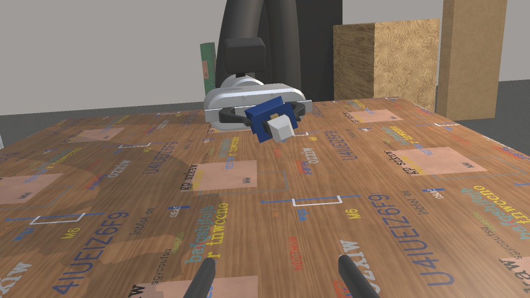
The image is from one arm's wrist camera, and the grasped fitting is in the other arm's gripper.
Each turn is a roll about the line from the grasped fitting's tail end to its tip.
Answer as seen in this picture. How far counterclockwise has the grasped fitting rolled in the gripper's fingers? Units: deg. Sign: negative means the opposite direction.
17
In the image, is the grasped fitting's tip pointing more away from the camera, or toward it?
toward
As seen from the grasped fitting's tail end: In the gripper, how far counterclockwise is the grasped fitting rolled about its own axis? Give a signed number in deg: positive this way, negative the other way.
-17
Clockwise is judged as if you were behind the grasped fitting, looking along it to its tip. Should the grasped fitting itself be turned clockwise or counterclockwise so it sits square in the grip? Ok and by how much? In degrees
counterclockwise, 17°
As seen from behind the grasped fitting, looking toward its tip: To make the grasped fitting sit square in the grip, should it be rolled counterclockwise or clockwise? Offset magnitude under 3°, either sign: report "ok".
counterclockwise
